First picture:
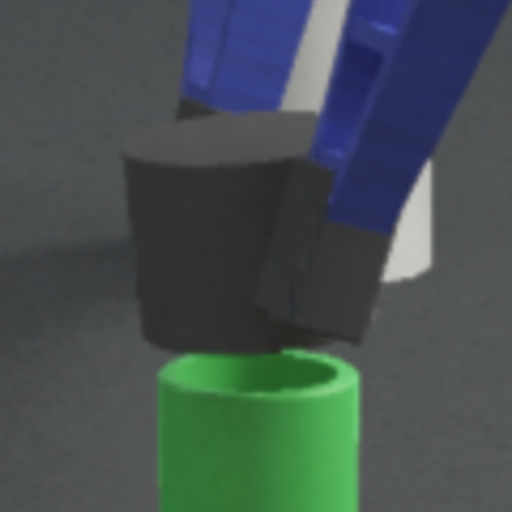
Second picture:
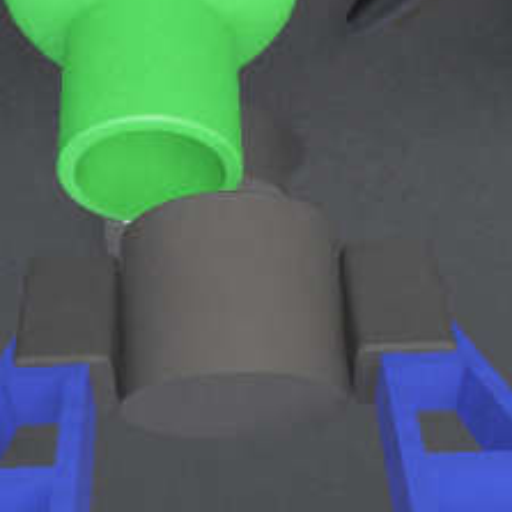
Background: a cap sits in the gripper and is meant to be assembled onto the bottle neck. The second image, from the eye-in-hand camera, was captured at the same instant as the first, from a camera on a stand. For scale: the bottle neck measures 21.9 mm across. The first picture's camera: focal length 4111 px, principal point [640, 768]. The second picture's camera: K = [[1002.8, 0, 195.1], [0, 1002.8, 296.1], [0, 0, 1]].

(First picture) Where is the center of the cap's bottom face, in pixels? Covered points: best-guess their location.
[259, 324]
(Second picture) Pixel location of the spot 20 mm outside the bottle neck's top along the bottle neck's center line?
[150, 327]
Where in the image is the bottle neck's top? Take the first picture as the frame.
[257, 372]
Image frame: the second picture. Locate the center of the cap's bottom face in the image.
[228, 241]
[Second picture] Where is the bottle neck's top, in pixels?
[150, 176]
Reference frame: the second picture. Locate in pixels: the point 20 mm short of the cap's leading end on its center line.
[234, 405]
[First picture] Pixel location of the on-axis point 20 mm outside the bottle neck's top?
[256, 192]
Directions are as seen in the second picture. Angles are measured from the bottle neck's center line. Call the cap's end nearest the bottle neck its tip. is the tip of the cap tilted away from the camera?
no
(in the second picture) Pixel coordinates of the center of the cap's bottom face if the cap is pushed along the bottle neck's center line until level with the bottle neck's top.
[226, 187]
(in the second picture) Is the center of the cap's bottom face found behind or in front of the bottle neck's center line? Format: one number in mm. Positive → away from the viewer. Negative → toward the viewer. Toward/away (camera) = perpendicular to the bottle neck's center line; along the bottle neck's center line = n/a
+2.7
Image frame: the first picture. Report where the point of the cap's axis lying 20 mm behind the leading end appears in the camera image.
[241, 141]
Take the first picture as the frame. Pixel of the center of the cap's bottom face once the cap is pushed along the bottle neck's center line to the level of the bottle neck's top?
[260, 393]
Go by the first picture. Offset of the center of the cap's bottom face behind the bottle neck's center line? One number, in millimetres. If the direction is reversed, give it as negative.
-9.5
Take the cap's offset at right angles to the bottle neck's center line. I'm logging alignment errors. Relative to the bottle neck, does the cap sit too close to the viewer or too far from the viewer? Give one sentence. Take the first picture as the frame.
It sits too close to the viewer.
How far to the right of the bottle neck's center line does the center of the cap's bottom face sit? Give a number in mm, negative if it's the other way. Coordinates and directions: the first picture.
+0.2
